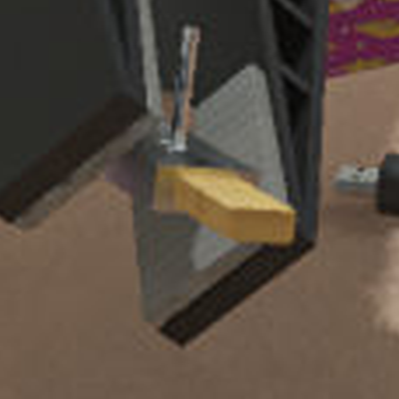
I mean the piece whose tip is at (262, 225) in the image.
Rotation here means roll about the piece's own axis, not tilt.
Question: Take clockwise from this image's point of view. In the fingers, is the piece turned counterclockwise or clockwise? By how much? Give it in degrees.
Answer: Counterclockwise, 32°
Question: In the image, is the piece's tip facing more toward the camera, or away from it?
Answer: Toward
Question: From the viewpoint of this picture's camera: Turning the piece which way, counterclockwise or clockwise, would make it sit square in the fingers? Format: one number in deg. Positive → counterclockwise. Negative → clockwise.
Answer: -32
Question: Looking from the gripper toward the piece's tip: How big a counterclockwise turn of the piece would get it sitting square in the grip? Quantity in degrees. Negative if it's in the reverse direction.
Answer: +32
